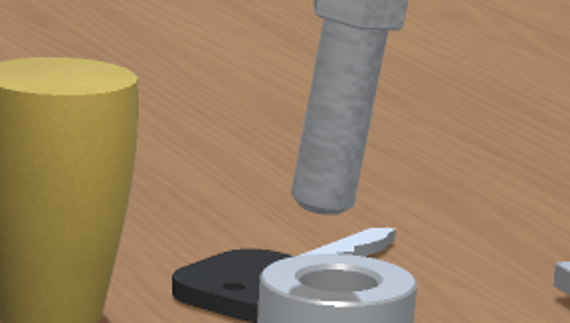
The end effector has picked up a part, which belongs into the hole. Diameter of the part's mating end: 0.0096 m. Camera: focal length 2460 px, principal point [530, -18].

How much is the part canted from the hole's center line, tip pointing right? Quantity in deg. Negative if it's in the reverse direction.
-7

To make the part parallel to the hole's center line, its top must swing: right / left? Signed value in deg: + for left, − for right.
7
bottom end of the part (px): [320, 207]
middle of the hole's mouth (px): [338, 277]
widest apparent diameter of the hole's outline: 79 px
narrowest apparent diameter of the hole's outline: 25 px
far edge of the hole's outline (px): [339, 265]
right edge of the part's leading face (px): [343, 211]
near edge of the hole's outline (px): [338, 290]
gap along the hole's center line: 10.7 mm
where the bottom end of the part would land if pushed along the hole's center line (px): [316, 276]
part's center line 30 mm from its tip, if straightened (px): [332, 8]
